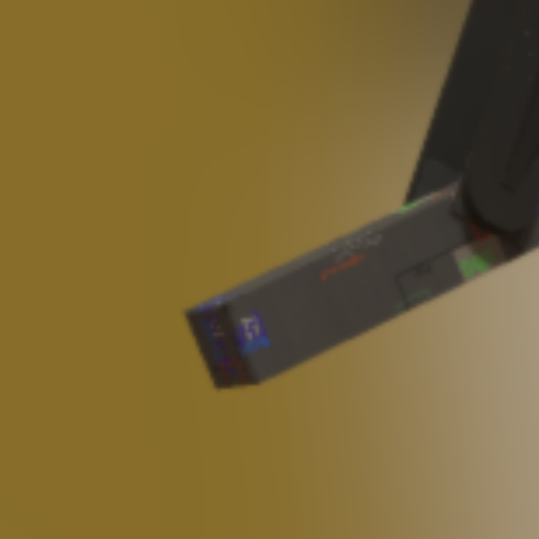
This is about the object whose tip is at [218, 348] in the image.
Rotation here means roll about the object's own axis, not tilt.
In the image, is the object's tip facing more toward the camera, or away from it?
Toward
